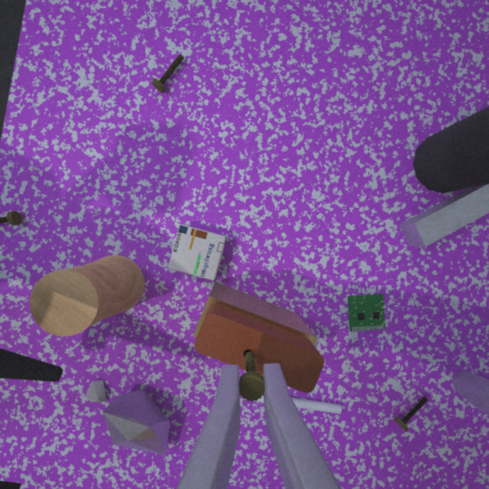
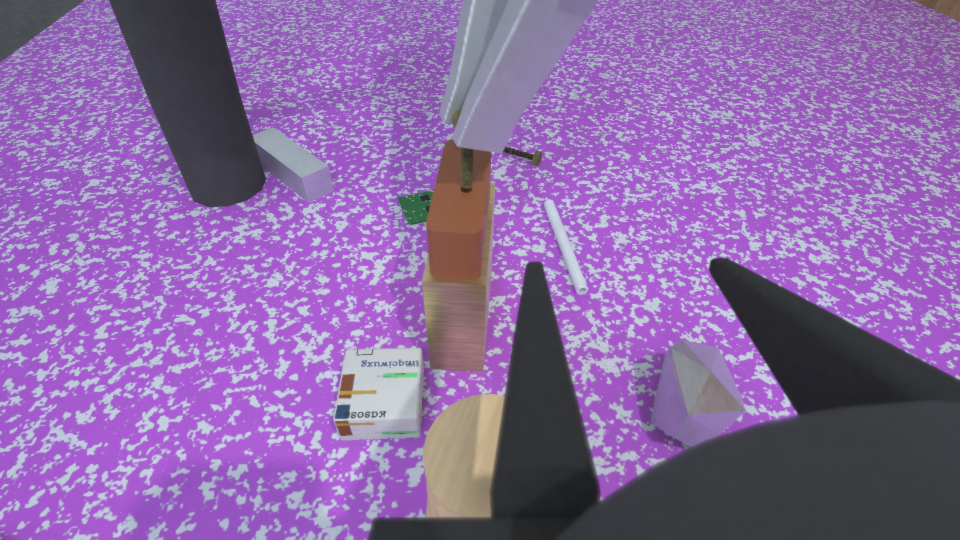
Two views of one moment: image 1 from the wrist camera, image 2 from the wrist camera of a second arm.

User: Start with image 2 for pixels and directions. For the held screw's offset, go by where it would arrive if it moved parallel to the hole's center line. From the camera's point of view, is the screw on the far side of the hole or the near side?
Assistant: The far side

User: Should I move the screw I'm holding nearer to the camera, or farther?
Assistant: I should move it nearer.
